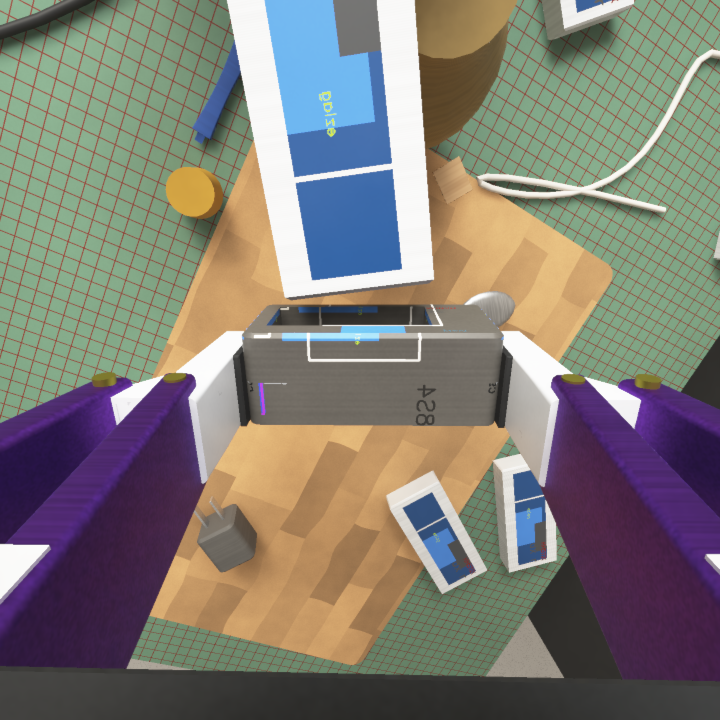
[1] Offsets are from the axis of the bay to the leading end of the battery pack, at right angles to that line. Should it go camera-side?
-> Yes.
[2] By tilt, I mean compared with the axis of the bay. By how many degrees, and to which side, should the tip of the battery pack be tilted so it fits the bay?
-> 7° to the left
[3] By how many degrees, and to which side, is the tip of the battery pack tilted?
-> 7° to the right
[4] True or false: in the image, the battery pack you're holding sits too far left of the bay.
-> False
